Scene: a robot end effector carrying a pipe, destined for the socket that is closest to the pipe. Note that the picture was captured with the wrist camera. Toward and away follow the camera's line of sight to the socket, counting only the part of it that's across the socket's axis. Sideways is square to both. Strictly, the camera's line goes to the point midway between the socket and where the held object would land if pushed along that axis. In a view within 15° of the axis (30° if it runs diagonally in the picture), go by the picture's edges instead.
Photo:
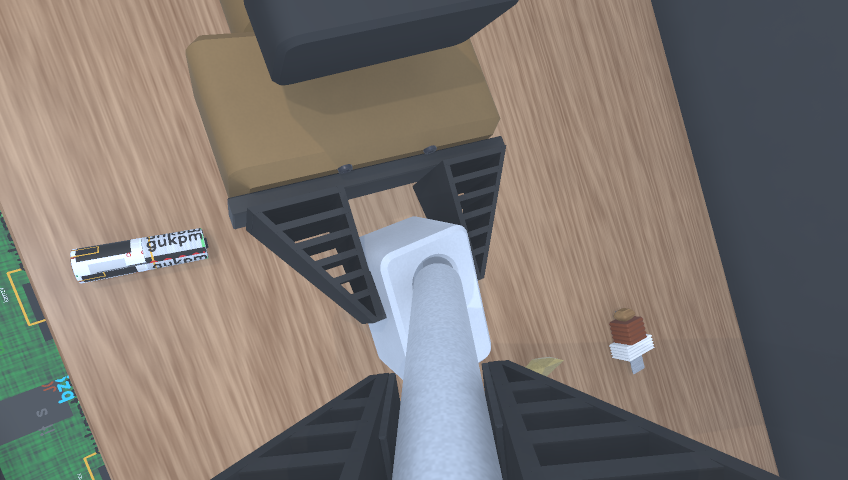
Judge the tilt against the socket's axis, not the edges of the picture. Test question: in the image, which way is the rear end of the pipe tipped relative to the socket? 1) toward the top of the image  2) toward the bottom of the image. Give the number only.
2
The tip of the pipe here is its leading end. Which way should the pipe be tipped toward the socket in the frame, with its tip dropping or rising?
dropping
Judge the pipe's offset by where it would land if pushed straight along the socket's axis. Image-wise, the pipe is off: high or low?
Low
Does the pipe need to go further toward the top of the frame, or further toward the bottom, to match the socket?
Further toward the top
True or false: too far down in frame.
True
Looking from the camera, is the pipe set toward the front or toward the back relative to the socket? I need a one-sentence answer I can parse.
It is set toward the front.
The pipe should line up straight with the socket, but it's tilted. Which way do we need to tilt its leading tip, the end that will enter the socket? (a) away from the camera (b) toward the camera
b
